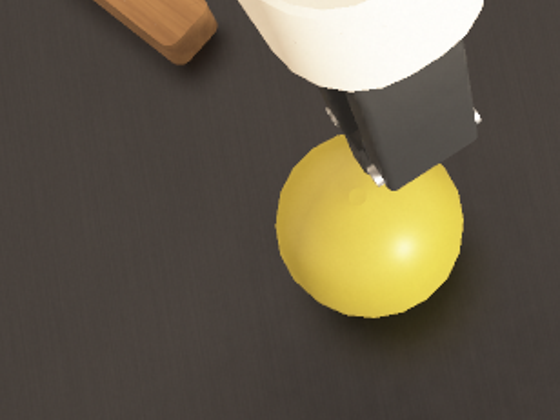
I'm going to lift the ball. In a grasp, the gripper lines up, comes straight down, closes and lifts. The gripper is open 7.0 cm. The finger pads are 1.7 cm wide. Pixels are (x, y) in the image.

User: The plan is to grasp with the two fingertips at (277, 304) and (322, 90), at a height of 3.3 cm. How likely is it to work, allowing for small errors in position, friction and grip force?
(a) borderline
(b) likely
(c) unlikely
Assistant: a
